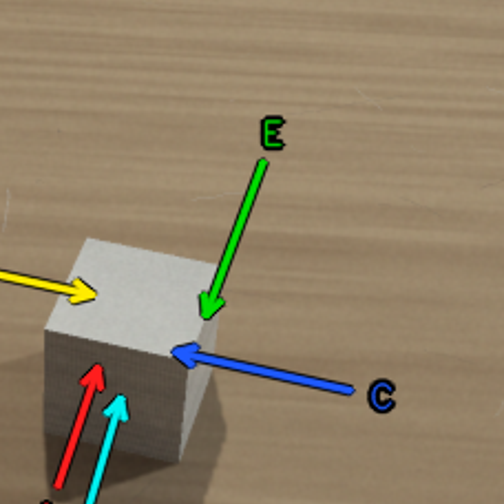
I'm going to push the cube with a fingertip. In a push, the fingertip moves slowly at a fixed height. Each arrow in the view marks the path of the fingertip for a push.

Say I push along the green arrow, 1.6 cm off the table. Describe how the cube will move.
It slides, and turns clockwise by about 25° (seen from above).
